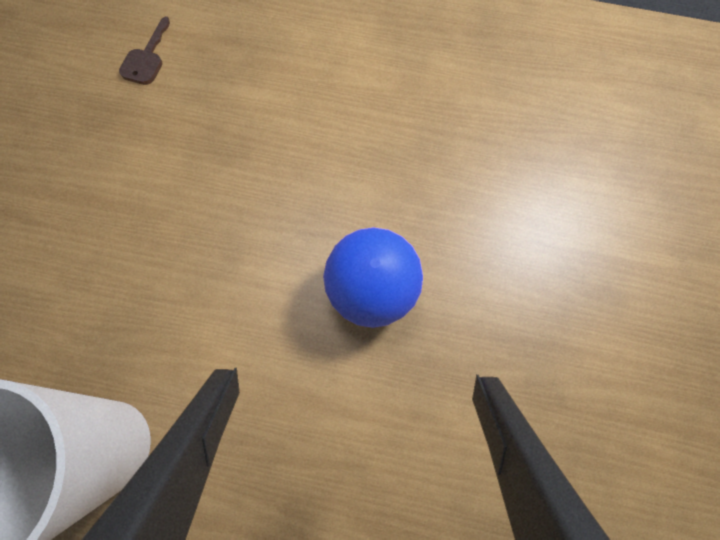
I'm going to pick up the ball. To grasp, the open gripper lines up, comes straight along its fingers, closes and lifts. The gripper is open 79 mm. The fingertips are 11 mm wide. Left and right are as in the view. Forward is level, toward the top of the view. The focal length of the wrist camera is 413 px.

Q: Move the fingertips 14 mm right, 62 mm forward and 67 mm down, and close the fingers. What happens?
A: It's held firmly, and lifts cleanly.

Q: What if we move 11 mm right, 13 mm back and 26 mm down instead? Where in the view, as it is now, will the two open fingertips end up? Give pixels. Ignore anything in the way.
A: (282, 416) and (486, 422)

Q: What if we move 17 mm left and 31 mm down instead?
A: (219, 381) and (412, 387)
